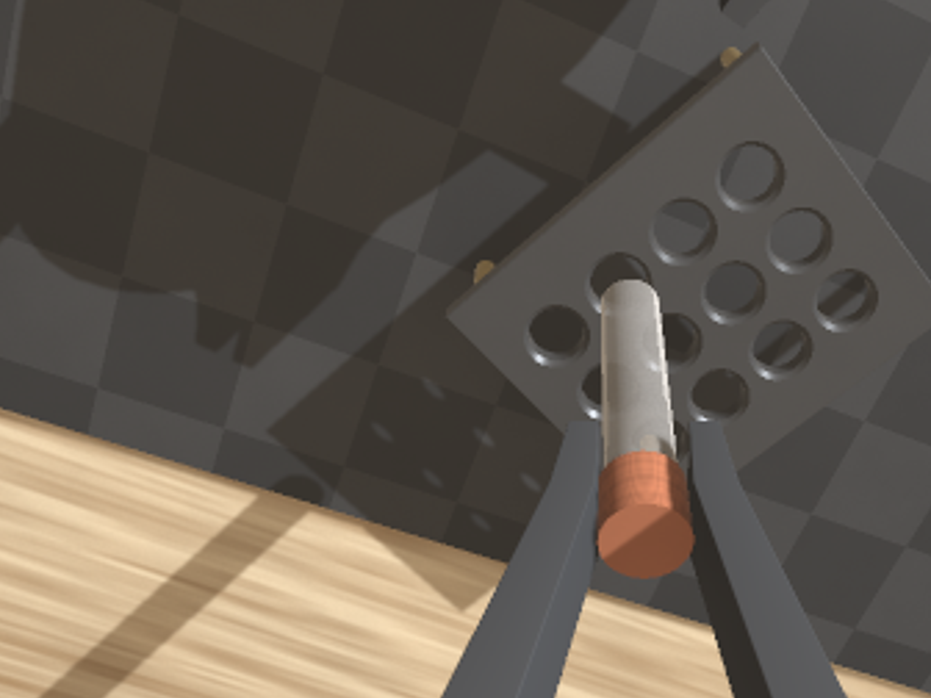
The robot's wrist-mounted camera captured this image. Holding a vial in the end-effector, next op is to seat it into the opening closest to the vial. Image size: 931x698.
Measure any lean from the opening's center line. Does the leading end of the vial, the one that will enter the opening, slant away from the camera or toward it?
toward
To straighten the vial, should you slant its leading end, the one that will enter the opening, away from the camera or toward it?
away
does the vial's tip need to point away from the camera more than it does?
yes
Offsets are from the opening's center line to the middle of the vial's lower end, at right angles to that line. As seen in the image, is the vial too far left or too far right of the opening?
Too far right
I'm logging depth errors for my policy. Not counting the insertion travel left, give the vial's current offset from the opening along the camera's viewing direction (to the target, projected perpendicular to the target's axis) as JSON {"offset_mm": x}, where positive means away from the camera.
{"offset_mm": -3}
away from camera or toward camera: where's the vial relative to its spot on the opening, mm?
toward camera, 3 mm
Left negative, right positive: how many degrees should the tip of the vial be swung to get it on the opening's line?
-3.4°
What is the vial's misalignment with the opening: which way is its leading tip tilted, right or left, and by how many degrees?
Right, 3.4 degrees
